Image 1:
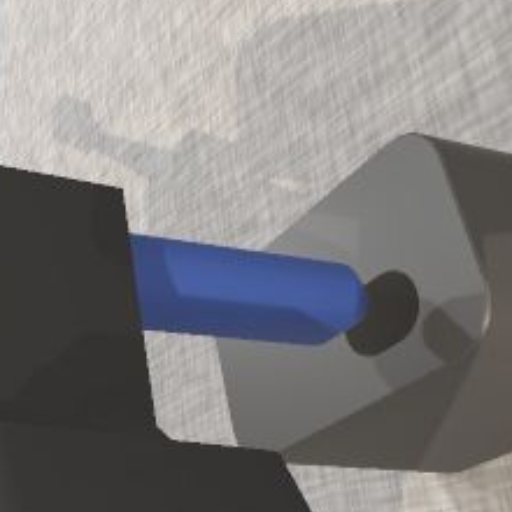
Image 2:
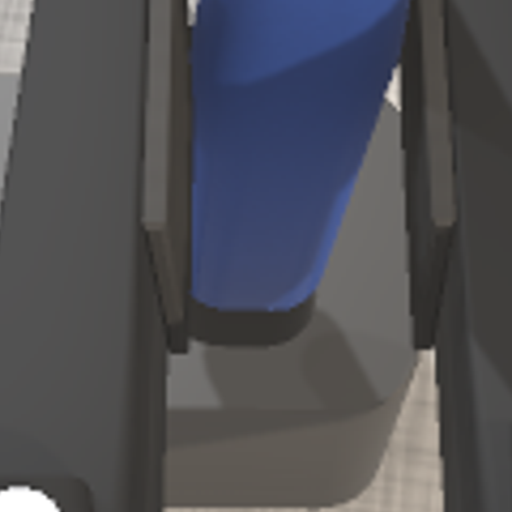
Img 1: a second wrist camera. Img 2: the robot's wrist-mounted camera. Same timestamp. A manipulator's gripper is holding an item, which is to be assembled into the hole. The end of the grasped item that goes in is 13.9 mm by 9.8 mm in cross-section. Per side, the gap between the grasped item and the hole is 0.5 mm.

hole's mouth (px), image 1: [379, 314]
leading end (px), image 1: [347, 307]
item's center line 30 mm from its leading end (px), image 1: [170, 286]
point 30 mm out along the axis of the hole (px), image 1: [202, 290]
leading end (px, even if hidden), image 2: [247, 271]
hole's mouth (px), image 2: [241, 293]
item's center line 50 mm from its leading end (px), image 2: [294, 49]
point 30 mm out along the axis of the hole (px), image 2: [246, 173]
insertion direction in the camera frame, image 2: [-0.04, 0.44, 0.90]
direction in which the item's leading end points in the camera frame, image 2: [-0.09, 0.40, 0.91]
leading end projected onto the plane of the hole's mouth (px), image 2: [246, 293]
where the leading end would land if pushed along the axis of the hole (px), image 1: [382, 312]
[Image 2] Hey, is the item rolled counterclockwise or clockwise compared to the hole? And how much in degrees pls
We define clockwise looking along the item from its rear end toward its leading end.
counterclockwise, 1 degree
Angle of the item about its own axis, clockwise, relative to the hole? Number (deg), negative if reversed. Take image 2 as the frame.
-1
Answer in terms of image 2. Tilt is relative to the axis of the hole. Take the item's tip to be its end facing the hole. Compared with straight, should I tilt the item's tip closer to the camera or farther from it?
Closer to the camera.
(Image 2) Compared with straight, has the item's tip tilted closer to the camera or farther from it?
Farther from the camera.
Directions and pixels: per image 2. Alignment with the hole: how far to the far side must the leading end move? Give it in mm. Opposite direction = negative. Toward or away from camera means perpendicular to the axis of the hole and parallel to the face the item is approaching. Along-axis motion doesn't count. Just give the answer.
0
